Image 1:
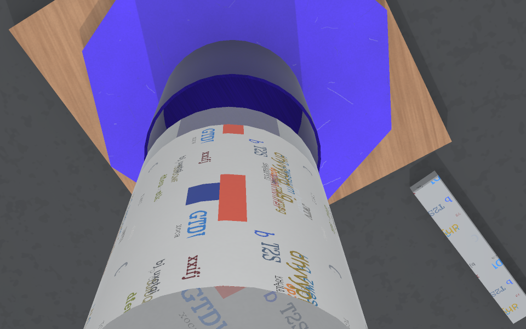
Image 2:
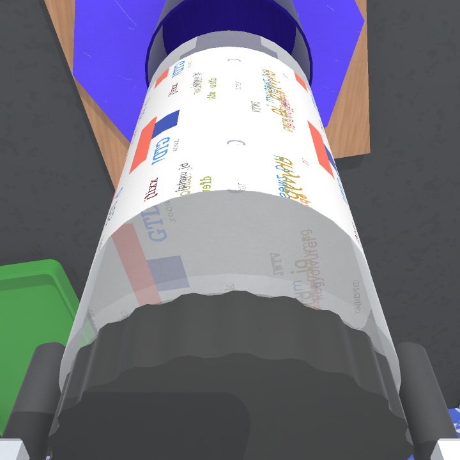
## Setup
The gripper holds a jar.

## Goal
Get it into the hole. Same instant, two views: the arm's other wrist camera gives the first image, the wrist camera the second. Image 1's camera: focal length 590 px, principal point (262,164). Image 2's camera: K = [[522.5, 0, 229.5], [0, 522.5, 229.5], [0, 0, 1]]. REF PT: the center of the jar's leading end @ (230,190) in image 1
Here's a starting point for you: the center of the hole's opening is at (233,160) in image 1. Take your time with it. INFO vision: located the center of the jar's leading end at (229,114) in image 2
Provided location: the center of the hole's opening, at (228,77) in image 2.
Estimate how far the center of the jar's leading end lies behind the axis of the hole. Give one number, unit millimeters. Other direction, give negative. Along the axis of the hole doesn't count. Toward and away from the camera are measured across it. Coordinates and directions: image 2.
2.2
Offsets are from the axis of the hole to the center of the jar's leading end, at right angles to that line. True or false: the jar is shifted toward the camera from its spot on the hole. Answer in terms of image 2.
False
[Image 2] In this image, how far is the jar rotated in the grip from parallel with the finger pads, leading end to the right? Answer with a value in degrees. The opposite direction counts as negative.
0
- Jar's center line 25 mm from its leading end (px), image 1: (229,225)
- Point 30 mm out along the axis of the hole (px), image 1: (233,192)
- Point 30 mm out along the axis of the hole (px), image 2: (228,106)
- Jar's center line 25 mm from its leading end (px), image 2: (229,145)
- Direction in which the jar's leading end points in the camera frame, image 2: [0.00, -0.60, 0.80]
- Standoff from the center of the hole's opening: 32.1 mm
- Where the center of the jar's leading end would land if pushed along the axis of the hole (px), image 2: (229,82)
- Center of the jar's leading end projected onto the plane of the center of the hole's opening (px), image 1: (230,155)
